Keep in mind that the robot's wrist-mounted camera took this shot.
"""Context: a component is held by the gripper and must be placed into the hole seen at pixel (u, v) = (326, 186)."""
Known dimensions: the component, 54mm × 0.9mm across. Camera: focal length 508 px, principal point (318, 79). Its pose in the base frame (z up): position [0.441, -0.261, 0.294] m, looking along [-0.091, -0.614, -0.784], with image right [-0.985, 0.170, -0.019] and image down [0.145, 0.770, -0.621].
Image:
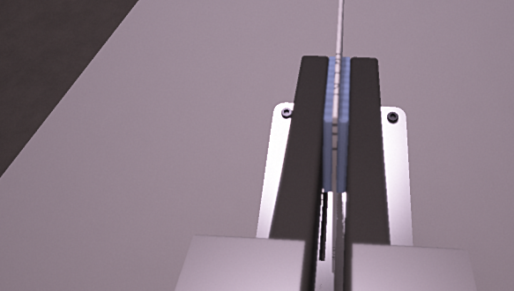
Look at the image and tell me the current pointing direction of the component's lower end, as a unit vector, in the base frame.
[0.00, 0.00, -1.00]

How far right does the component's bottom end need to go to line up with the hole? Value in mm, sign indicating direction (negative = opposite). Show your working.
Lower end at (336, 192), hole at (326, 186)
Gap along the axis ≈ 12.0 mm
Pushed straight in, it lands at (336, 207)
Its miss has a component of 10.3 px right
Scale that way ≈ 2.72 px/mm
Offset = 10.3 / 2.72 = 3.8 mm
=> -3.8

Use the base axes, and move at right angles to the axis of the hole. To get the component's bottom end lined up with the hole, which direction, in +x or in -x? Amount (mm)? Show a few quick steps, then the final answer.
Move right ≈ -3.8 mm, along [-0.98, 0.19, 0.00]
Move away from the camera ≈ 8.4 mm, along [-0.19, -0.98, 0.00]
x: -3.8 × -0.98 + 8.4 × -0.19 = 2.1 mm
=> +x, 2.1 mm

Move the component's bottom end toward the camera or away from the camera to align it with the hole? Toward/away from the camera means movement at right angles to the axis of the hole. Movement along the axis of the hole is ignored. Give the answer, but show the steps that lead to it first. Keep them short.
Lower end at (336, 192), hole at (326, 186)
Gap along the axis ≈ 12.0 mm
Pushed straight in, it lands at (336, 207)
Its miss has a component of 21.2 px toward the camera
Scale that way ≈ 2.52 px/mm
Offset = 21.2 / 2.52 = 8.4 mm
=> away

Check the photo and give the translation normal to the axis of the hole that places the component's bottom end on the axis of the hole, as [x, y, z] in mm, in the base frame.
[2.1, -8.9, 0.0]
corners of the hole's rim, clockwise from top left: (327, 124), (332, 125), (324, 260), (318, 259)
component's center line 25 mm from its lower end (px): (337, 156)
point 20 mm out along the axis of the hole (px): (325, 159)
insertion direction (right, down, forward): [0.02, 0.62, 0.78]
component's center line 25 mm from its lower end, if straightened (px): (337, 156)
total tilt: 0 degrees
